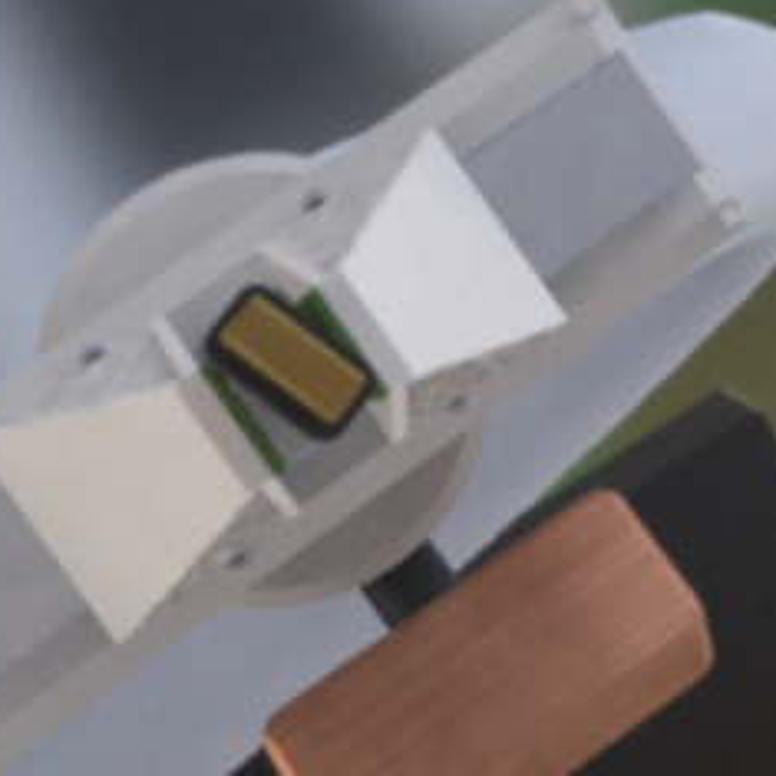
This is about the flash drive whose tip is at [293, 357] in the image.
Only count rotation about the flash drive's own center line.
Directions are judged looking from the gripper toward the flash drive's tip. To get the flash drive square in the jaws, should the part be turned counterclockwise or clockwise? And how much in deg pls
17.2 deg counterclockwise
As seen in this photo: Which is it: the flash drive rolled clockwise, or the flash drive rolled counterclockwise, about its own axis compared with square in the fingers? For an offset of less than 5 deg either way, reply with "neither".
Counterclockwise
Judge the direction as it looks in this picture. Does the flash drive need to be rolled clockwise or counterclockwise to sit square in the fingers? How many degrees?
17.2 deg clockwise
